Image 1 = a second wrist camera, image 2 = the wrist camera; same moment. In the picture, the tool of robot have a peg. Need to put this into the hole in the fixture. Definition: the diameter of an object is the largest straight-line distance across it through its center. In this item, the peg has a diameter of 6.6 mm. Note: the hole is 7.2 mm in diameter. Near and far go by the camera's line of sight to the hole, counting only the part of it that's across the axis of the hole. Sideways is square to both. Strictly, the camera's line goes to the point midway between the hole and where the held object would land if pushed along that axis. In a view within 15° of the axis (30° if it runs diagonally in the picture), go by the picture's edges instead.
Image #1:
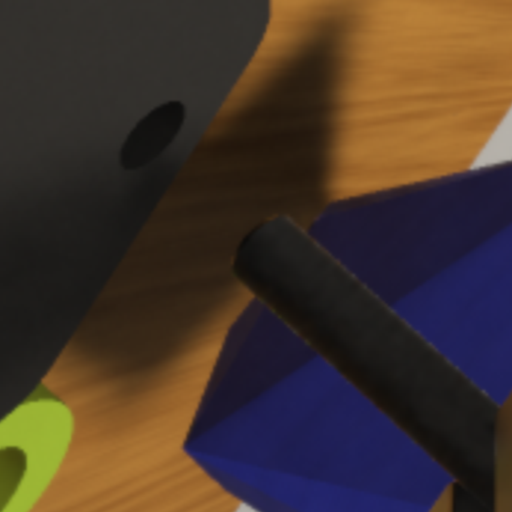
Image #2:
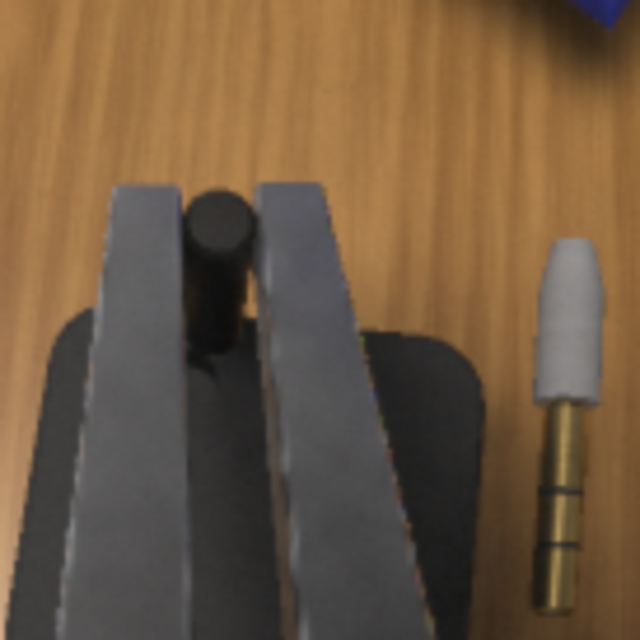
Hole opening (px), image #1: [152, 135]
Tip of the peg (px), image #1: [255, 241]
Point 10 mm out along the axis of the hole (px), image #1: [236, 210]
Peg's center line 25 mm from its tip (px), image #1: [477, 442]
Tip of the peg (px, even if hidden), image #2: [212, 328]
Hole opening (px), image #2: [186, 378]
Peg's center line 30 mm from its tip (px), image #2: [218, 243]
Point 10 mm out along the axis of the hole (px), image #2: [187, 358]
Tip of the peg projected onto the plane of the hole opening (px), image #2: [210, 353]
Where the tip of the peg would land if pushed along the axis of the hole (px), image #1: [161, 156]

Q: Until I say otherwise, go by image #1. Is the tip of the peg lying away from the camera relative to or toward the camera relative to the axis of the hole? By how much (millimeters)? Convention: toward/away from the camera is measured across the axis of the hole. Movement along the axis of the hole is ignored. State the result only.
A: Away, 4.0 mm

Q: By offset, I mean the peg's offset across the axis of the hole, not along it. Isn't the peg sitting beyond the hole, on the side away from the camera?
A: Yes

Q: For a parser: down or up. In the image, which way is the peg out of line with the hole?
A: down

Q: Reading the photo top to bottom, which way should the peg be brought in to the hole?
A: Toward the top

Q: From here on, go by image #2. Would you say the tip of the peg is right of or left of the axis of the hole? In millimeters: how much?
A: Right, 2.7 mm

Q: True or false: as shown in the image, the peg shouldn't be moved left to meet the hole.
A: False
